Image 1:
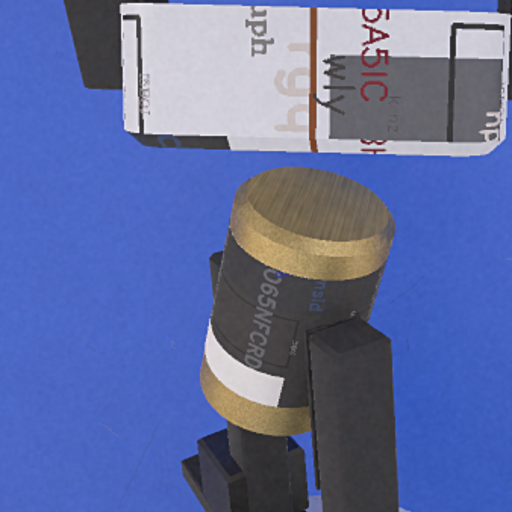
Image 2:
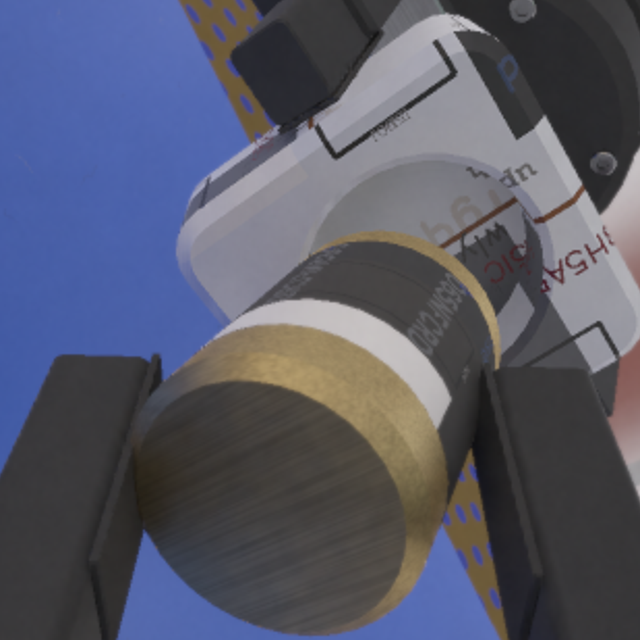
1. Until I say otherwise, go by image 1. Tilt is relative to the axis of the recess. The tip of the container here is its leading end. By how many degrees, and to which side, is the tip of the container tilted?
12° to the right

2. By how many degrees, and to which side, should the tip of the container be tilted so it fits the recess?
12° to the left

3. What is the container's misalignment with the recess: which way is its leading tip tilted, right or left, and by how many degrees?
Right, 12 degrees

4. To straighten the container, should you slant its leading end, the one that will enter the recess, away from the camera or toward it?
away

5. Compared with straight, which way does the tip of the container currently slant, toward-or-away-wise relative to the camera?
Toward the camera

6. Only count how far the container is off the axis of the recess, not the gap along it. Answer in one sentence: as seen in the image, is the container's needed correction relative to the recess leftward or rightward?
Its needed correction is rightward.

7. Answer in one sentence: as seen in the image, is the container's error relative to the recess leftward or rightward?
Its error is leftward.

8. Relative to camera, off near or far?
Far
